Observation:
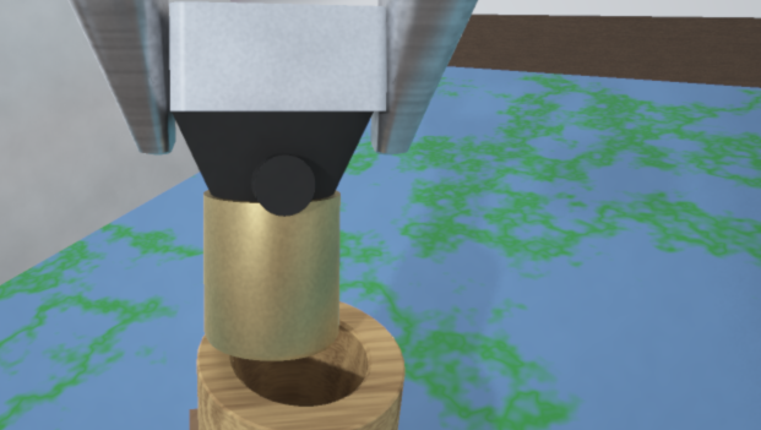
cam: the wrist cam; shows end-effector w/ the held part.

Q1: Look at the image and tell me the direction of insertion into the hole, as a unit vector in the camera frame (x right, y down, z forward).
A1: [-0.02, 0.93, 0.37]
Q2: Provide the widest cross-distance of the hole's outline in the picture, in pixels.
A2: 135
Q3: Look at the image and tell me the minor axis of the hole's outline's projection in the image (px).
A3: 91
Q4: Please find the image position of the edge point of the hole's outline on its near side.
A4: [300, 403]
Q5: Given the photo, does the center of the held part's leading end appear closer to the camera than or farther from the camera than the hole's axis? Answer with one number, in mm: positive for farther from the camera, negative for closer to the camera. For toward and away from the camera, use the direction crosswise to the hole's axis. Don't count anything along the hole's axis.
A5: -0.5
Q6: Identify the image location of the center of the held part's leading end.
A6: [271, 334]
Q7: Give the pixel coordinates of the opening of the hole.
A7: [300, 353]
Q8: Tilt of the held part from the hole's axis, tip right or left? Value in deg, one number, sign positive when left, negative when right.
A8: -2
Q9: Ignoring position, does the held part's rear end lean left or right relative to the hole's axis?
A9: left
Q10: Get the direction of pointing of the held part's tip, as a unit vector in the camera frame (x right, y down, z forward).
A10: [0.00, 1.00, 0.07]
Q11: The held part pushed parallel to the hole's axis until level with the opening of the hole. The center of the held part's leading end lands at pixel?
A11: [271, 353]
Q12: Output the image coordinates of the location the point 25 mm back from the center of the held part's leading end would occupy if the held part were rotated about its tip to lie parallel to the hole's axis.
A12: [274, 219]
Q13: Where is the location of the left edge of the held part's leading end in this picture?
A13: [208, 333]
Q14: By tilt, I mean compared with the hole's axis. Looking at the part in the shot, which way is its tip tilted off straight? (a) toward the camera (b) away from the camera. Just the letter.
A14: a
